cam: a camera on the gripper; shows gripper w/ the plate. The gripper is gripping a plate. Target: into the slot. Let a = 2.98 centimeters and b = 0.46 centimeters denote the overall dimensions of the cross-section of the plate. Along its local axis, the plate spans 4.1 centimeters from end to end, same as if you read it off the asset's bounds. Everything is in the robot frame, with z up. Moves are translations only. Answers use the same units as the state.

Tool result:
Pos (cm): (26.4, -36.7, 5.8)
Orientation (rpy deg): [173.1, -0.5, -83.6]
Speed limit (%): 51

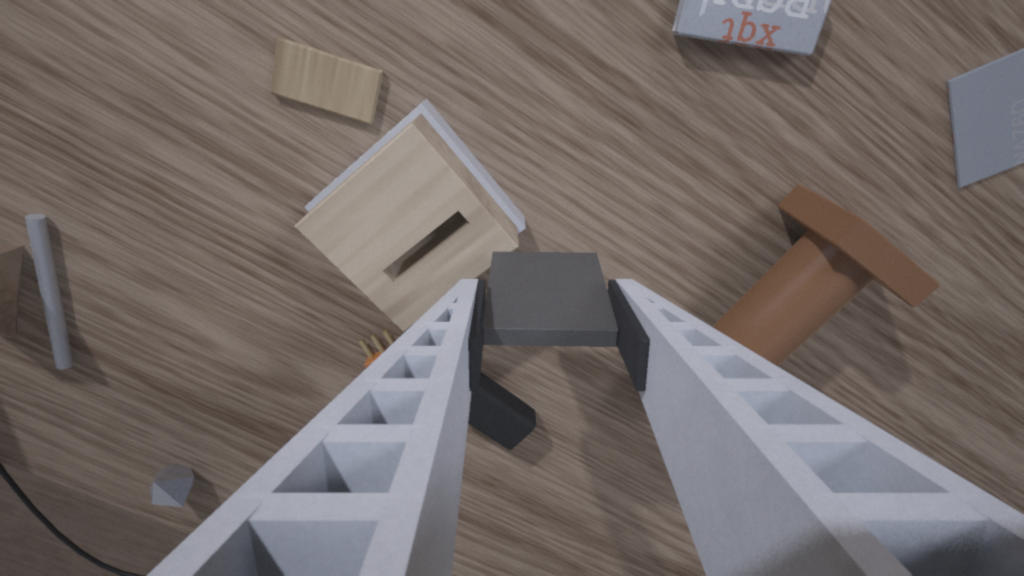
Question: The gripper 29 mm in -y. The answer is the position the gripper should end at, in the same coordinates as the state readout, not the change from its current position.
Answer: (26.4, -39.6, 5.8)

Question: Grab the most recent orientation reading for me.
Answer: [173.1, -0.5, -83.6]
